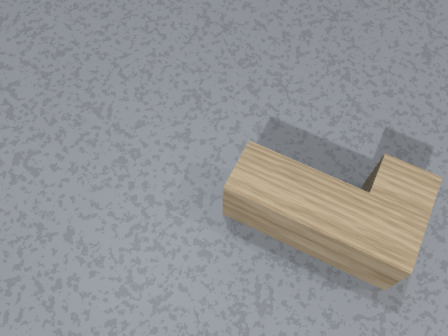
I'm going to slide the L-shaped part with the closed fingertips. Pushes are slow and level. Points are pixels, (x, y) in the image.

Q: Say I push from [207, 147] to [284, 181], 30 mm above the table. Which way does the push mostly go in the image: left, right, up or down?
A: right

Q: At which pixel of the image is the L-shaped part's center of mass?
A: [333, 212]

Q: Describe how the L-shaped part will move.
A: It slides along with almost no turn.
